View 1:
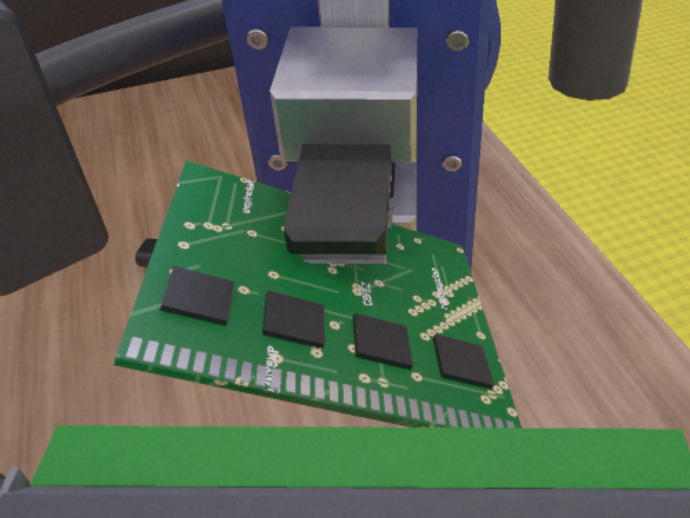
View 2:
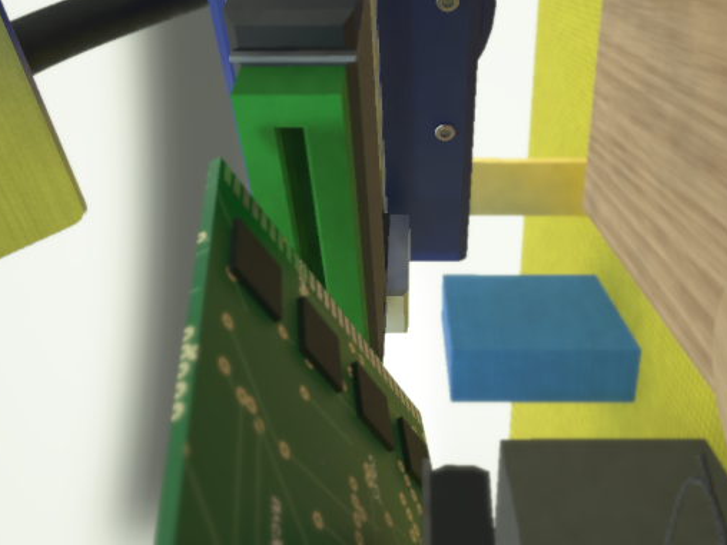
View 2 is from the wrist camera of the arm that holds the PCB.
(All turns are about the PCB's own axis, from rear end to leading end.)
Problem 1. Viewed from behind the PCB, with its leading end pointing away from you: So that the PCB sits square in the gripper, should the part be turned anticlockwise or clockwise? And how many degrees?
25° clockwise

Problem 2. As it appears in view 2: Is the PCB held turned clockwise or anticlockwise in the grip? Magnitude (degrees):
25° anticlockwise

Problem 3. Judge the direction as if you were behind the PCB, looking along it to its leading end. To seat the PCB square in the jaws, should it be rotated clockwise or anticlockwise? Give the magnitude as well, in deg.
25° clockwise

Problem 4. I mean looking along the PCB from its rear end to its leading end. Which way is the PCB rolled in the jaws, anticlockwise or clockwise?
anticlockwise
